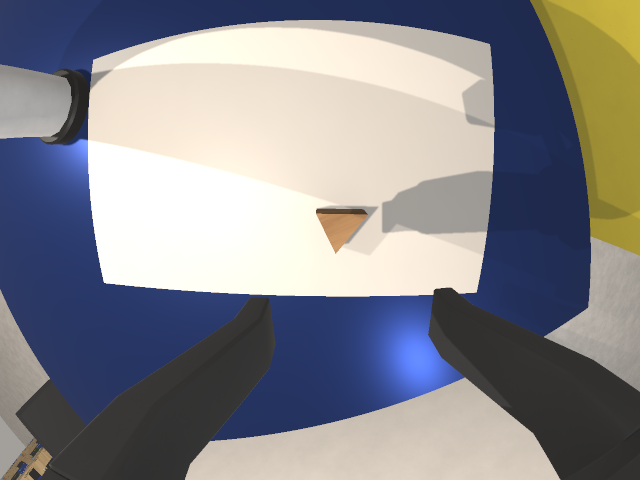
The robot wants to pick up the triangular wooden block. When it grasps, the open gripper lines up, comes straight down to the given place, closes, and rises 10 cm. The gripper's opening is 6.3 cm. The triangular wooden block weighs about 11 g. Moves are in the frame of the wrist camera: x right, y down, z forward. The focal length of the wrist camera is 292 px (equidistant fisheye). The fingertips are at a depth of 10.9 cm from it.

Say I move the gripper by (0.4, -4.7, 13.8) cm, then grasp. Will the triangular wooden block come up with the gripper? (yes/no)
yes

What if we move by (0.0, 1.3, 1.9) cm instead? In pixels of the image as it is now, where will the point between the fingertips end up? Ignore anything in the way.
(348, 337)

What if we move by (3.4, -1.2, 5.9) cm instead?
(398, 272)

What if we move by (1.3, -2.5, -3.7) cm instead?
(419, 263)

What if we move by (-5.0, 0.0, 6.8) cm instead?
(260, 289)

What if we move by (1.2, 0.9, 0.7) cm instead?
(379, 335)

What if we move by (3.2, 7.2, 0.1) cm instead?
(413, 453)

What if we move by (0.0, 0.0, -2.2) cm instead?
(361, 338)

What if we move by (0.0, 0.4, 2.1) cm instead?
(348, 316)
